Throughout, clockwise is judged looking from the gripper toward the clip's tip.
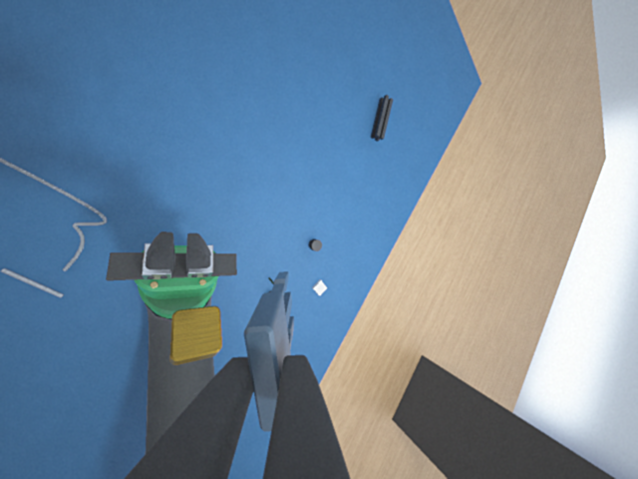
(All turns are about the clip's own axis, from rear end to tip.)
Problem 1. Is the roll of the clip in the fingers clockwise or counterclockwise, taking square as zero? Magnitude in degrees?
counterclockwise, 4.0°
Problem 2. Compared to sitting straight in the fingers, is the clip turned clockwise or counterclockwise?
counterclockwise
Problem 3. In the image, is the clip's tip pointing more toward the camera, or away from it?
away
